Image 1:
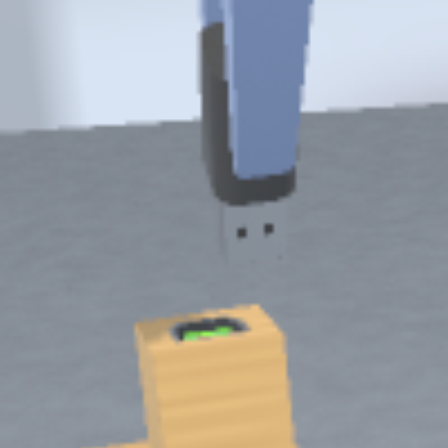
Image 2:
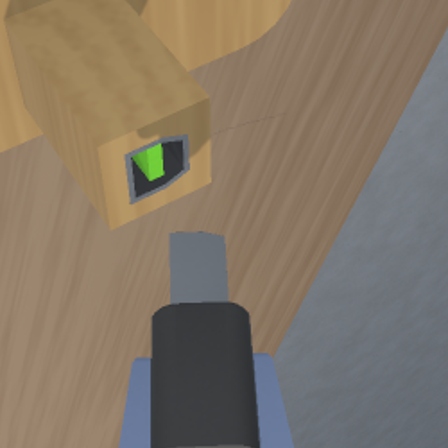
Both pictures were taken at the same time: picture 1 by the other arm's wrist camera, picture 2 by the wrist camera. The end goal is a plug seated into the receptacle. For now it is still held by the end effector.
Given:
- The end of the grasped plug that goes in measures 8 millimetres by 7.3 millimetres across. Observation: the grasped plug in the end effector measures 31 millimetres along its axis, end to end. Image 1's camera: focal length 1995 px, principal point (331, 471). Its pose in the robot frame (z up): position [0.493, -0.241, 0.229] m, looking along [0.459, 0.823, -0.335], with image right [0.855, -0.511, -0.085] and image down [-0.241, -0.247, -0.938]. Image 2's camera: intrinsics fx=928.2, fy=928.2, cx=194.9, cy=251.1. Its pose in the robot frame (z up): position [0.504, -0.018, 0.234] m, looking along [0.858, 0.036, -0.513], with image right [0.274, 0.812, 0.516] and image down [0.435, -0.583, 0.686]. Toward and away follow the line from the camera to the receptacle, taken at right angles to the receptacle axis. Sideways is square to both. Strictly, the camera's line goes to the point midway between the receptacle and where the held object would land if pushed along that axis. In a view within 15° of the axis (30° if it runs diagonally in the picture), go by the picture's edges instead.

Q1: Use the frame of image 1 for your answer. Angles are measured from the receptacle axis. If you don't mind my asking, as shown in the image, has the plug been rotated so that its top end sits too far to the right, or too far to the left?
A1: Its top end sits 3.7° too far to the right.
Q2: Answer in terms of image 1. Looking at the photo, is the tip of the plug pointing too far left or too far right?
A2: It's pointing too far left.
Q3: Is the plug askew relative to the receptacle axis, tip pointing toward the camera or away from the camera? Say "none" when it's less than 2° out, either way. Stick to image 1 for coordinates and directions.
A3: Away
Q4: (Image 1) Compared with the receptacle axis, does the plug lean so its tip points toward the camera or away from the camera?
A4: Away
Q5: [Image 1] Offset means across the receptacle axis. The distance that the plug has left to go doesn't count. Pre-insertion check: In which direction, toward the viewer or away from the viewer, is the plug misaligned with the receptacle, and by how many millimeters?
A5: Away from the viewer, 0.9 mm
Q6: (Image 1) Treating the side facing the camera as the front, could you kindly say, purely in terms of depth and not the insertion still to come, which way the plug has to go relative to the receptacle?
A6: Toward the front
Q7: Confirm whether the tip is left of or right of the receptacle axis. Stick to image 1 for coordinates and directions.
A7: Right
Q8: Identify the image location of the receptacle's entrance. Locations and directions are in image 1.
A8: (207, 328)
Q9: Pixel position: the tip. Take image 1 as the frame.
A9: (249, 245)
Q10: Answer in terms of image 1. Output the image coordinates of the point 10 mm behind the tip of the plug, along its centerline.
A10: (249, 186)
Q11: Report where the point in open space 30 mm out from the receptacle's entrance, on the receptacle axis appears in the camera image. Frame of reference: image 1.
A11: (182, 100)
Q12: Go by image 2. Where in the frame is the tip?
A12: (197, 248)
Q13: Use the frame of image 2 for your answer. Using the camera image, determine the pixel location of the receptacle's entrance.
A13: (158, 166)
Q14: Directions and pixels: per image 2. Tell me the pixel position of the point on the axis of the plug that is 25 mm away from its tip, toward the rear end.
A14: (204, 417)
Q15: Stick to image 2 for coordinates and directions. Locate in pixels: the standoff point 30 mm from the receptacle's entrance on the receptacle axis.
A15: (284, 328)
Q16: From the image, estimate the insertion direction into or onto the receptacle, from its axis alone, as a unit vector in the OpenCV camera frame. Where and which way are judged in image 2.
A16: [-0.52, -0.69, 0.51]
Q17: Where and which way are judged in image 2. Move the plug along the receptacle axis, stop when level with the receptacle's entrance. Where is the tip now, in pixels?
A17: (159, 198)
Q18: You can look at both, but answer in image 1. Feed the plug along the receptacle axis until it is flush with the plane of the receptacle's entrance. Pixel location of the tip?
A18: (257, 321)
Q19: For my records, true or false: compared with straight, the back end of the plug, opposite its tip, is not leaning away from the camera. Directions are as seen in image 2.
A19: True
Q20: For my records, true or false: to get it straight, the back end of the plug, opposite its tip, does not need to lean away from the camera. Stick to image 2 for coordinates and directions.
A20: False
